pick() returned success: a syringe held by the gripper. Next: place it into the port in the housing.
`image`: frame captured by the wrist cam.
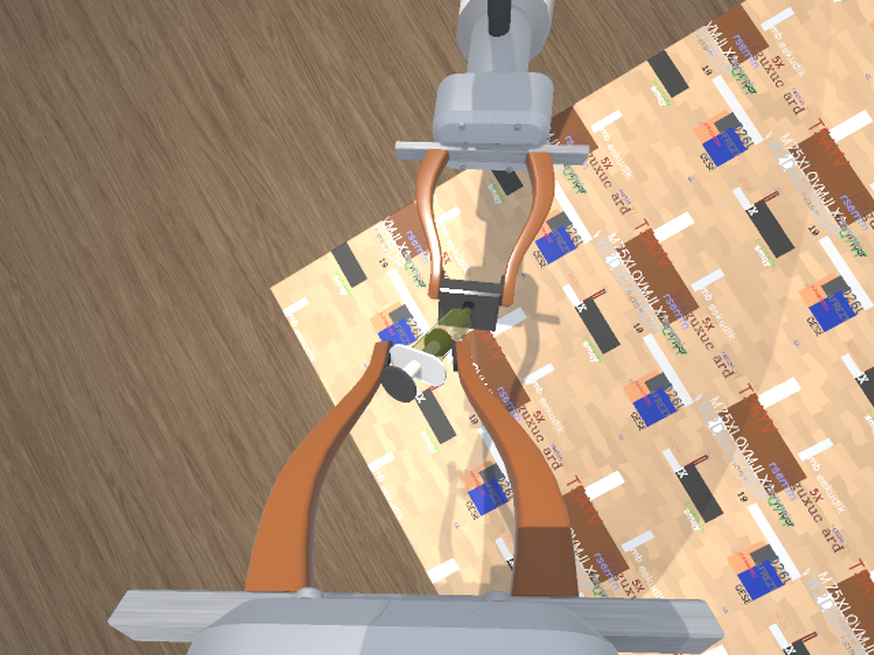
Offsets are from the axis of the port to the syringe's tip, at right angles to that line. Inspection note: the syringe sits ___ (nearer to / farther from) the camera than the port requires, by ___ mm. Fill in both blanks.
Farther from, 1.5 mm
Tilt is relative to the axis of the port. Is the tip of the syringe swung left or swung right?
It's swung right.
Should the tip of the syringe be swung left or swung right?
It should be swung left.
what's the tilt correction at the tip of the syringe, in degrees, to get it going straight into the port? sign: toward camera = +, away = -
-2°
